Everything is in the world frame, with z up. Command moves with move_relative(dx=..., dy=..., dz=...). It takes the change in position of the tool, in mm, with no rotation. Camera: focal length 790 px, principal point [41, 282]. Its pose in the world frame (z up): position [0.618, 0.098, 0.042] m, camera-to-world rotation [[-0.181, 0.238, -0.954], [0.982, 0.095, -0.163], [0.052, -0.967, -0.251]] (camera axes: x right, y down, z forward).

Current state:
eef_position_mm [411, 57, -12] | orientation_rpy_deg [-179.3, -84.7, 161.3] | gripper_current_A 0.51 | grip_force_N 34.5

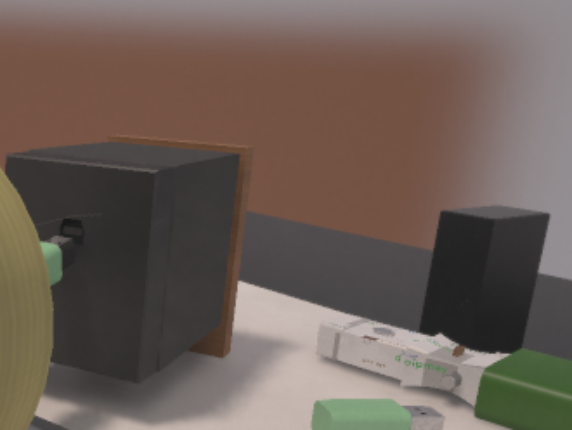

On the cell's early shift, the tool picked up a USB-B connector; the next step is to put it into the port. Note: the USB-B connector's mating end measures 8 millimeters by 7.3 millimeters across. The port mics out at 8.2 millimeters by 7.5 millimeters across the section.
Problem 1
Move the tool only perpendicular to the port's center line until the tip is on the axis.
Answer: move_relative(dx=0, dy=1, dz=5)
